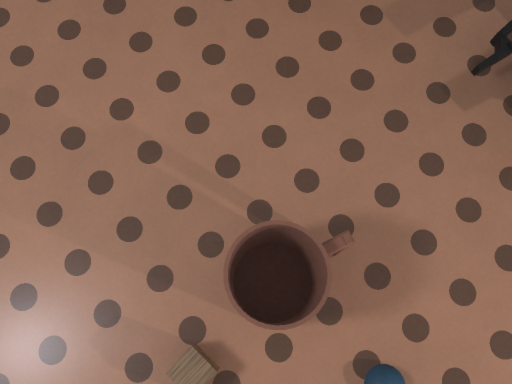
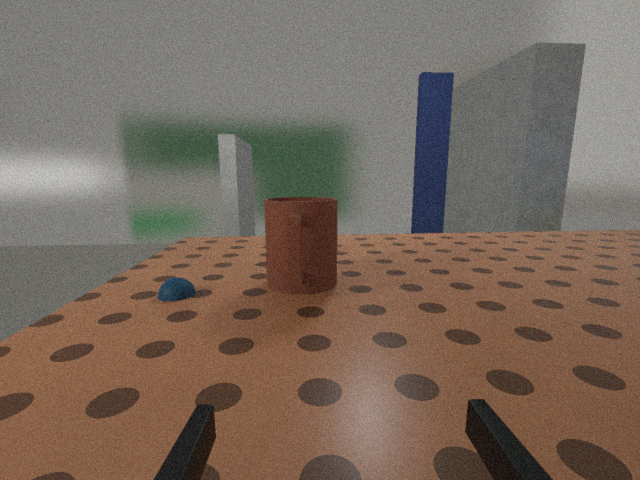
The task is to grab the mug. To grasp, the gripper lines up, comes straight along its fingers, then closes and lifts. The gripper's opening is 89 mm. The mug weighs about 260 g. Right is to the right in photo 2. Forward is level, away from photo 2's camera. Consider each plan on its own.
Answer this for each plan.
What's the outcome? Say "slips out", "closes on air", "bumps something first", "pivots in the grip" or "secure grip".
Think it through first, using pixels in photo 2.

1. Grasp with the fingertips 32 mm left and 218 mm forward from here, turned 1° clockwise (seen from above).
Open fingertips: (250, 261) and (339, 261)
Their height above the table: 43 mm
Way in: clear.
The fingers overlap it by 5 mm from their tips.
Width at the pads: 11 mm
Once gripped, the pads press on it head-on.
Weight: about 260 g
Center of mass: (301, 248)
The pads can hold that.
Answer: secure grip

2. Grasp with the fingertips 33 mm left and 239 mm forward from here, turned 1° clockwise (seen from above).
Open fingertips: (253, 256) and (337, 256)
Their height above the table: 43 mm
Way in: clear.
The fingers overlap it by 25 mm from their tips.
Width at the pads: 11 mm
Once gripped, the pads press on it head-on.
Weight: about 260 g
Center of mass: (301, 248)
The pads can hold that.
Answer: secure grip

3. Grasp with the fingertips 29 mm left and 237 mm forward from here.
Open fingertips: (256, 257) and (341, 256)
Their height above the table: 43 mm
Way in: clear.
The fingers overlap it by 24 mm from their tips.
Width at the pads: 11 mm
Once gripped, the pads press on it head-on.
Weight: about 260 g
Center of mass: (301, 248)
The pads can hold that.
Answer: secure grip

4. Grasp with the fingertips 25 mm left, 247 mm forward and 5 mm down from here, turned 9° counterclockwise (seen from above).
Open fingertips: (262, 261) and (344, 257)
Their height above the table: 38 mm
Way in: clear.
The fingers overlap it by 33 mm from their tips.
Width at the pads: 40 mm
Once gripped, the pads press on it head-on.
Weight: about 260 g
Center of mass: (301, 248)
The pads can hold that.
Answer: secure grip

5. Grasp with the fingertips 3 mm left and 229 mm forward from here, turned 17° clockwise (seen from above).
Open fingertips: (284, 256) and (368, 261)
Their height above the table: 43 mm
Way in: clear.
The fingers overlap it by 24 mm from their tips.
Width at the pads: 14 mm
Once gripped, the pads press on it head-on.
Weight: about 260 g
Center of mass: (301, 248)
The pads can hold that.
Answer: secure grip
